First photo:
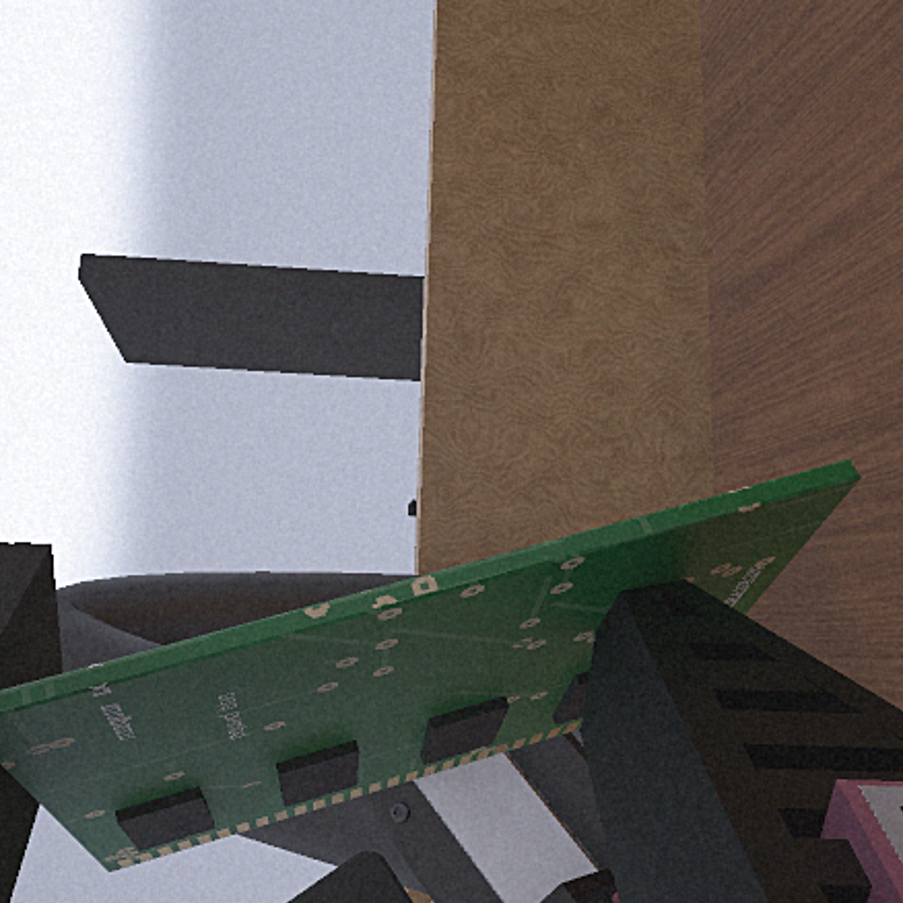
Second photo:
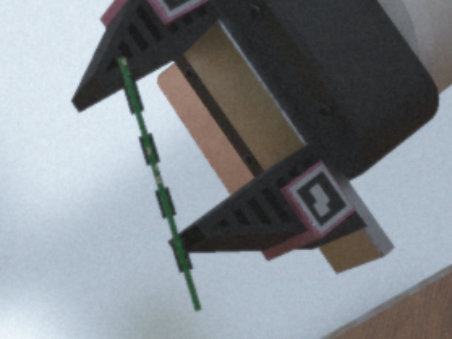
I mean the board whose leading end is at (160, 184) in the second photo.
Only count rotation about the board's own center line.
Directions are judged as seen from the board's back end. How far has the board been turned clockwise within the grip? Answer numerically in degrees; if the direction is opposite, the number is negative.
-18
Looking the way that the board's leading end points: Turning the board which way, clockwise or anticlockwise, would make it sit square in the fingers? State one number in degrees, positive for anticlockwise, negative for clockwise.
-18
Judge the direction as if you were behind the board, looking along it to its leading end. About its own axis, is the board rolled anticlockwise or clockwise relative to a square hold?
Anticlockwise
